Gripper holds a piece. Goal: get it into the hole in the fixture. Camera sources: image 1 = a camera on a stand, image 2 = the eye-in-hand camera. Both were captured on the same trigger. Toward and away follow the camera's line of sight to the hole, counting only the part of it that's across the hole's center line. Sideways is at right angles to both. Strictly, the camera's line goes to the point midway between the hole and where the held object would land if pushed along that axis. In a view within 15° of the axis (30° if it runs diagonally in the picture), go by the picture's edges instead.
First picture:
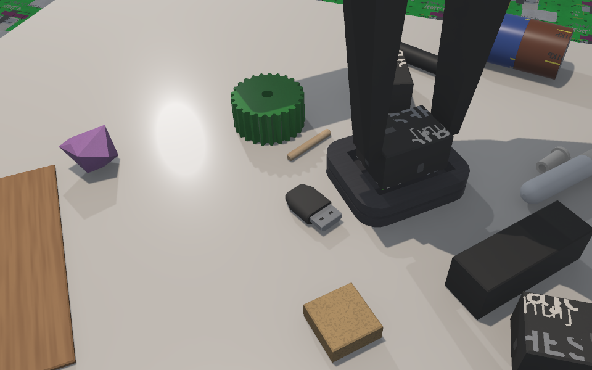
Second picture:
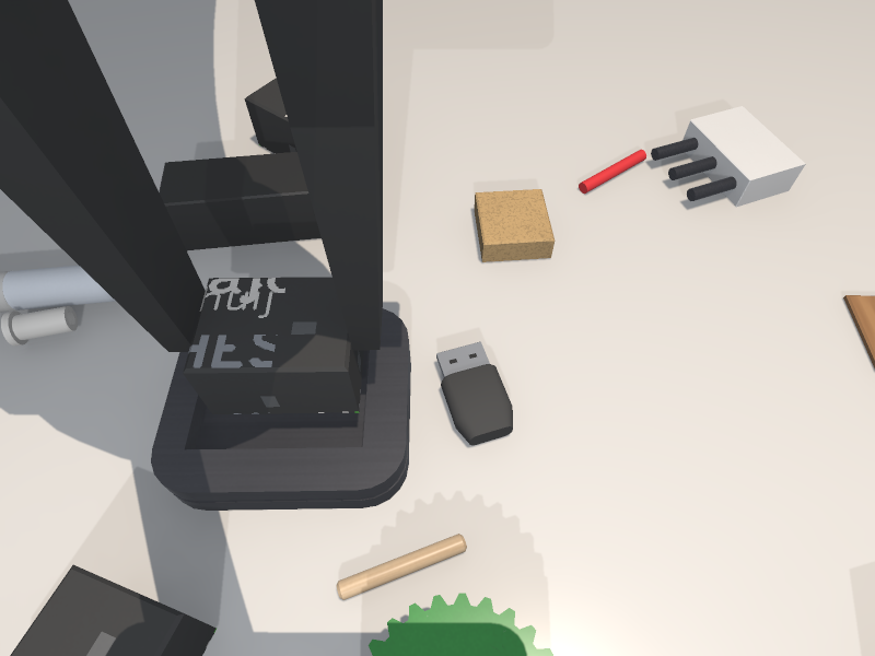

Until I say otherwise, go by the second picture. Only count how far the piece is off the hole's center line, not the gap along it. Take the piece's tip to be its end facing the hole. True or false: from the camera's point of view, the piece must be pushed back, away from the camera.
False

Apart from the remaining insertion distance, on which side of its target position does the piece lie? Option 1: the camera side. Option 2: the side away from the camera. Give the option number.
2

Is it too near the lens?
No

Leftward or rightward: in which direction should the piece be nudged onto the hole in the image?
Leftward

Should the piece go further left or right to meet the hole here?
left
